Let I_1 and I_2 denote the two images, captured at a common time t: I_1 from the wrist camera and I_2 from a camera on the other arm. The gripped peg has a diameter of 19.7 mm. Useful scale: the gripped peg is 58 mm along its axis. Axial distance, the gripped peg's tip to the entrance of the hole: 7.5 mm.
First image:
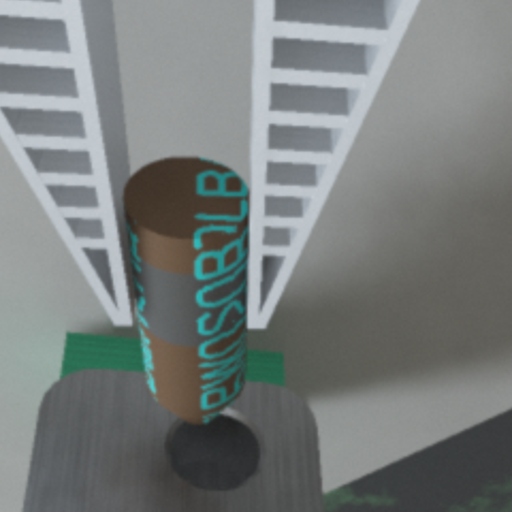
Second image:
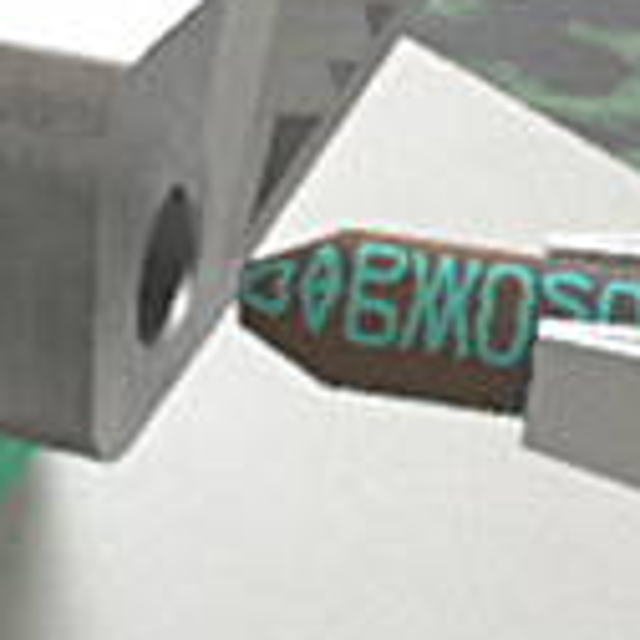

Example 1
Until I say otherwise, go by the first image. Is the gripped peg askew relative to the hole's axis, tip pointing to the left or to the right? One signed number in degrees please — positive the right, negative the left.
7.7

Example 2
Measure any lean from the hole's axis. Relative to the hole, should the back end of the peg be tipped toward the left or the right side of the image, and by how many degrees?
Toward the right side, 7.7 degrees

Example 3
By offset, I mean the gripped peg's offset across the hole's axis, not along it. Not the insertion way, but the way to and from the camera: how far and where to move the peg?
3.5 mm closer to the camera

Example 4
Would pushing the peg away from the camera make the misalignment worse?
Yes
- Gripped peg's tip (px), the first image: (198, 409)
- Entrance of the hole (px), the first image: (216, 447)
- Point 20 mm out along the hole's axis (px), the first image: (228, 393)
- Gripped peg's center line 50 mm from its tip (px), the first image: (189, 234)
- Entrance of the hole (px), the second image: (171, 267)
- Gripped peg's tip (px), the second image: (241, 293)
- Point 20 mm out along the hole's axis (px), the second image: (332, 303)
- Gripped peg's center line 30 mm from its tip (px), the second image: (487, 331)
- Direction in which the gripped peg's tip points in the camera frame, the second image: [-0.98, -0.16, 0.15]
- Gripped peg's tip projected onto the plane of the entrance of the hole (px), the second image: (183, 280)
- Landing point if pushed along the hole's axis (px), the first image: (194, 429)

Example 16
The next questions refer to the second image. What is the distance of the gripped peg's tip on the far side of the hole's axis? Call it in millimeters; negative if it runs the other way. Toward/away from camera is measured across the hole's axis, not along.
6.3

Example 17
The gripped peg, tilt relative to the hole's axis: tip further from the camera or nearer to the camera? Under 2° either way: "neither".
Nearer

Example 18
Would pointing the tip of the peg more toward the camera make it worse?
Yes
